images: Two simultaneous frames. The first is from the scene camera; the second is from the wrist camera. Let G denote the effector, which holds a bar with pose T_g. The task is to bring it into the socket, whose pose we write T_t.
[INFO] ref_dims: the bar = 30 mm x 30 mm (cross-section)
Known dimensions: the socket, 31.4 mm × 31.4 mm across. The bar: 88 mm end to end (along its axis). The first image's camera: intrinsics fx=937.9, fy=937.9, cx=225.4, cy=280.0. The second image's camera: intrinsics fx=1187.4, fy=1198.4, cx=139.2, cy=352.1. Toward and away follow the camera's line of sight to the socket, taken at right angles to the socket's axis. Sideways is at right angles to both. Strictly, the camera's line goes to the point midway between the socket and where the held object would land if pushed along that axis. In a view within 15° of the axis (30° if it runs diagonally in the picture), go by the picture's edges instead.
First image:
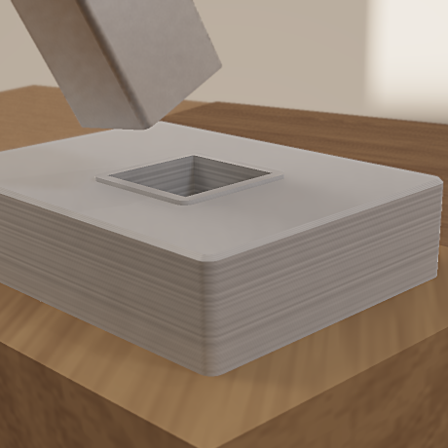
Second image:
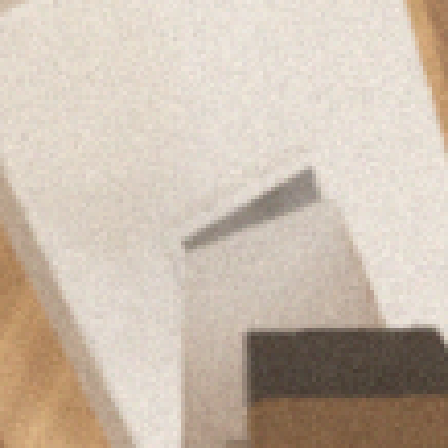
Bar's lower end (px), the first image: (150, 96)
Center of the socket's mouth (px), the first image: (189, 174)
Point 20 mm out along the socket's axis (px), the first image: (187, 99)
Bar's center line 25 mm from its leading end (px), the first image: (106, 8)
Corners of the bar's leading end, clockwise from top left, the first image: (78, 127), (153, 66), (226, 64), (147, 130)
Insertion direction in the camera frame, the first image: [0.02, 0.93, 0.36]
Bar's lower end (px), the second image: (285, 298)
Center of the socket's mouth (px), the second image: (272, 269)
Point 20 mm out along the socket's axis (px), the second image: (324, 297)
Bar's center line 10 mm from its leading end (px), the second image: (289, 319)
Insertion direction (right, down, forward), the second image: [-0.40, -0.32, 0.86]
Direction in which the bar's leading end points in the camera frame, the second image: [0.04, -0.40, 0.91]
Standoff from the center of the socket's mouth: 21 mm
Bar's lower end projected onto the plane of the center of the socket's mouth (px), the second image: (231, 268)
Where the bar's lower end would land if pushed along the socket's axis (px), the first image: (154, 176)
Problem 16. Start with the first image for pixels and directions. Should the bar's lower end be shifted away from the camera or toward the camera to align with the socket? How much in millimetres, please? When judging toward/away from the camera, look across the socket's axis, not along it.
Away, 1 mm
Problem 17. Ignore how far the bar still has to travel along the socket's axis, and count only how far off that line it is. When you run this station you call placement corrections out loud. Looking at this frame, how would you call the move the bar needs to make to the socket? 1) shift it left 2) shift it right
2
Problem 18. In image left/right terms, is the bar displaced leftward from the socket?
Yes
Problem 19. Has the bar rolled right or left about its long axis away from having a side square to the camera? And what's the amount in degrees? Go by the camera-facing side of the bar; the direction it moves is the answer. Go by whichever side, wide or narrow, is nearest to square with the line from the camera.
Right, 33 degrees
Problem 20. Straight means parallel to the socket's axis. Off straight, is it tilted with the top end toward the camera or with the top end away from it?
Top toward
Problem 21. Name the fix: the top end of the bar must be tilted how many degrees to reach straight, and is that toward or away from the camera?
12 degrees away from the camera
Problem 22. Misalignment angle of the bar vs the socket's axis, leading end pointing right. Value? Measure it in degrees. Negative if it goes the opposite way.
23
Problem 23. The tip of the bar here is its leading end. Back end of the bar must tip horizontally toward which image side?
Right
